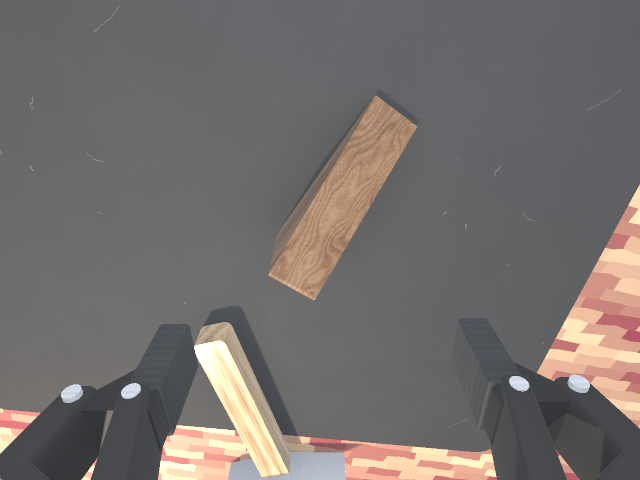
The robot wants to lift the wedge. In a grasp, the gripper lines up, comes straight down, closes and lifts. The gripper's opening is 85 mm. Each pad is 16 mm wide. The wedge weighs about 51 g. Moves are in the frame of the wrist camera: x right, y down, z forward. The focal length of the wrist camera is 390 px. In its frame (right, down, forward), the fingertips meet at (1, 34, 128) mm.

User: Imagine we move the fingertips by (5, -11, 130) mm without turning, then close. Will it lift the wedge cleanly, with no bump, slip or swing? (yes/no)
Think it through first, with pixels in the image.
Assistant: Open fingertips: (265, 275) and (393, 272)
Their height above the table: 11 mm
Way in: clear.
The fingers overlap it by 39 mm from their tips.
They only catch its edge, so the first finger pushes it aside.
Answer: no

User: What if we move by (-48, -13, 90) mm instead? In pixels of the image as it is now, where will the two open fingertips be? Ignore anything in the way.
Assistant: (160, 279) and (312, 276)

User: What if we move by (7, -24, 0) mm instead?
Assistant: (217, 274) and (475, 269)
